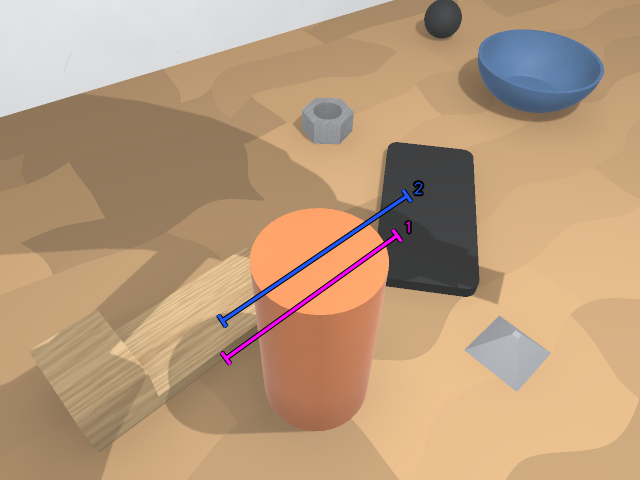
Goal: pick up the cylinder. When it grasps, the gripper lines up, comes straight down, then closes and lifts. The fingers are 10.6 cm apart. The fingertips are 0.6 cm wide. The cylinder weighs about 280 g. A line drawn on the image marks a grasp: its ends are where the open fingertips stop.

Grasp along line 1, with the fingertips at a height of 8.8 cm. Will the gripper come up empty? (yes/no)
no
